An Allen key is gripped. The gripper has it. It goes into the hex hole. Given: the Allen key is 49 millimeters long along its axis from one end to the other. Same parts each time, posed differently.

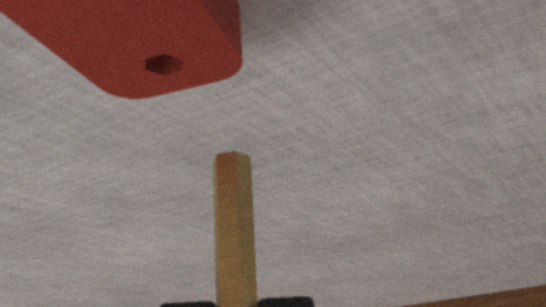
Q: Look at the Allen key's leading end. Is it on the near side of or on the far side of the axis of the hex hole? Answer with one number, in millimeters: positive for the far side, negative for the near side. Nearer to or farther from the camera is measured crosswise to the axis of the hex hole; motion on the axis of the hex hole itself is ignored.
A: 2.2

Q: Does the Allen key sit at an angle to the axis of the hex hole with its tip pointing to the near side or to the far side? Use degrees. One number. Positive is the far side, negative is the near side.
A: 0
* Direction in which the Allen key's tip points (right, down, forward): [-0.05, -0.95, 0.31]

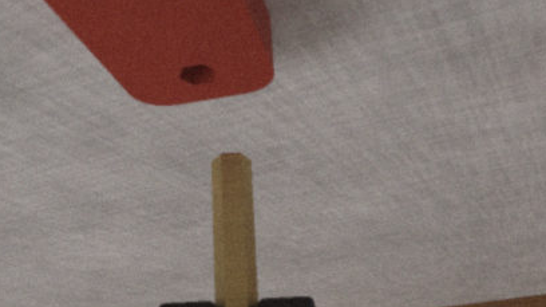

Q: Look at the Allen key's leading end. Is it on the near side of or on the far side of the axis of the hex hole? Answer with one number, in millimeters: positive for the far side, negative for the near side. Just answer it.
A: 0.6

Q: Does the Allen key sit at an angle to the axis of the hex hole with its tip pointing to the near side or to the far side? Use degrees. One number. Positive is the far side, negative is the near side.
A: 1
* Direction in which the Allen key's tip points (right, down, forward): [-0.05, -0.94, 0.34]

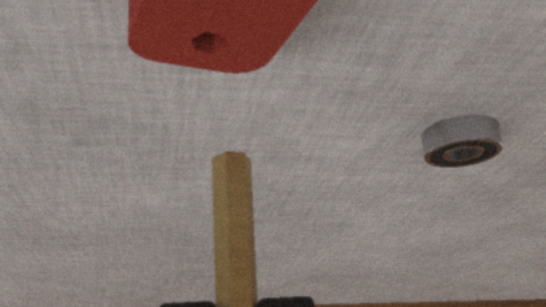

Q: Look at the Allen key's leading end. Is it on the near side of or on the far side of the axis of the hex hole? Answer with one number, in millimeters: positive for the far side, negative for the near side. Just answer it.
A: -2.0

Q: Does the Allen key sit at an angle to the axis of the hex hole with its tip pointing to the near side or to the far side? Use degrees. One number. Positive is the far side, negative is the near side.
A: 0
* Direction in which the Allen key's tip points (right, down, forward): [-0.05, -0.95, 0.31]

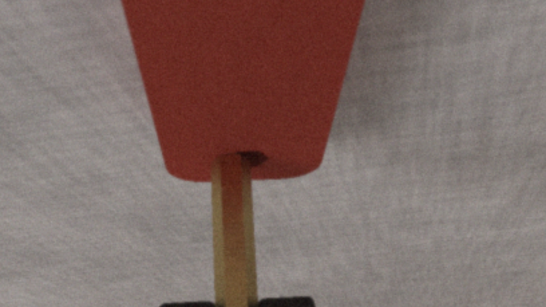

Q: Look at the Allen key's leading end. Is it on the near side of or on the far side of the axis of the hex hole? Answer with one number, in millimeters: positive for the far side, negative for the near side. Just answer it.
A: -0.3

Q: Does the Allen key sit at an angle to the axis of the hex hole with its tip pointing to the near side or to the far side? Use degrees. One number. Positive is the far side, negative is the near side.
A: 0
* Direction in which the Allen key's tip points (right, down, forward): [-0.06, -0.93, 0.36]

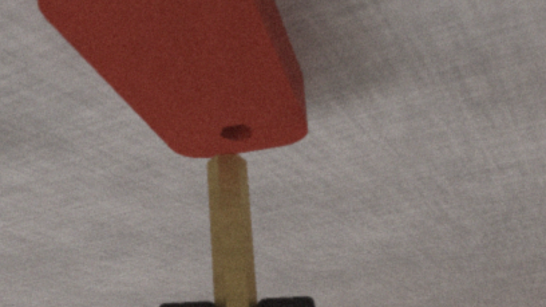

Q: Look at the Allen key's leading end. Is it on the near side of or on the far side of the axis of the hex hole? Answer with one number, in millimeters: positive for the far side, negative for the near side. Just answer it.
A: -10.5

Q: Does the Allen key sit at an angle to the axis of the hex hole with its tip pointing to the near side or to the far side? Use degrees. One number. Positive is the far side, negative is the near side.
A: 1
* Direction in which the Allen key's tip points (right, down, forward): [-0.08, -0.94, 0.34]

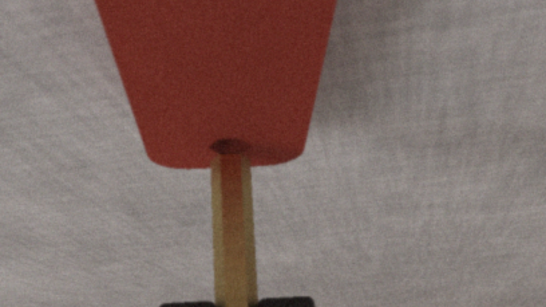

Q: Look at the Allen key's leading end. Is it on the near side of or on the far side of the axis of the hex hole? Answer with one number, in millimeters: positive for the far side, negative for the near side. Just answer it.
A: 0.0

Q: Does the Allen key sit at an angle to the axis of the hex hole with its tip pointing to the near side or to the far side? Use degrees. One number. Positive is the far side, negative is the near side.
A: 0
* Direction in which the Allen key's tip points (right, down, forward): [-0.06, -0.94, 0.33]

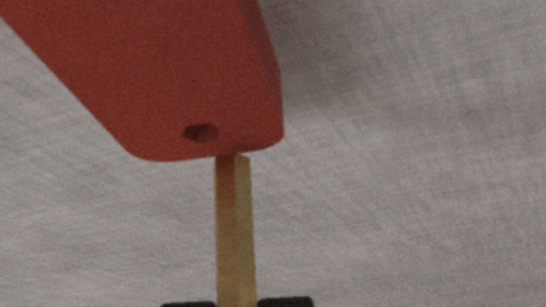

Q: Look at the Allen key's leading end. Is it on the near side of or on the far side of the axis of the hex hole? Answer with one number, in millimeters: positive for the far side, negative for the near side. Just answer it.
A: 6.3

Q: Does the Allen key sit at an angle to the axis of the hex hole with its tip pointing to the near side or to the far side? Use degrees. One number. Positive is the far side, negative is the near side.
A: 0
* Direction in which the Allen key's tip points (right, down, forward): [-0.05, -0.93, 0.36]

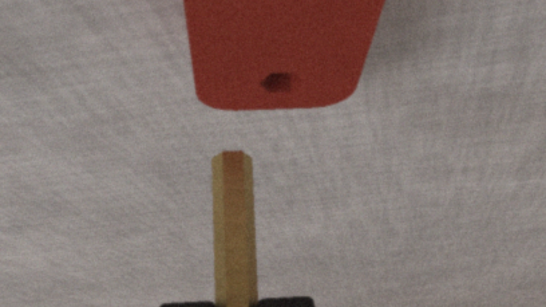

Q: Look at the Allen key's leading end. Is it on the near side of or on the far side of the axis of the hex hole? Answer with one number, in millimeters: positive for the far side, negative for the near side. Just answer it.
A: 5.2

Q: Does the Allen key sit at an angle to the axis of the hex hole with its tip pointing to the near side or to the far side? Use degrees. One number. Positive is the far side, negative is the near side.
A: -3
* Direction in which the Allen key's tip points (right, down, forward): [-0.04, -0.96, 0.28]
